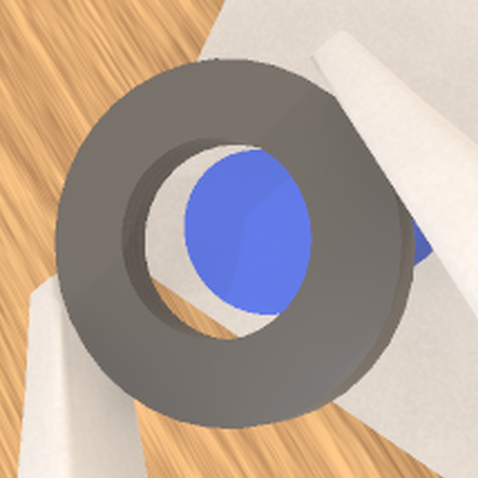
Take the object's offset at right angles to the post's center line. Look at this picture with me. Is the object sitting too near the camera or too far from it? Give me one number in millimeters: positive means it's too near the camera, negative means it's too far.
+2 mm
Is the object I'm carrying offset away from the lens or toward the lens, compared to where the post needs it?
It's offset toward the lens.
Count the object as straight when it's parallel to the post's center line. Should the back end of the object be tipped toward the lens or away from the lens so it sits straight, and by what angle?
Away from the lens, 3°
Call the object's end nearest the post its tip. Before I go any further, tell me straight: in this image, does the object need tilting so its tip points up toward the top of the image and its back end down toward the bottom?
Yes
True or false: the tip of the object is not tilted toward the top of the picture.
True
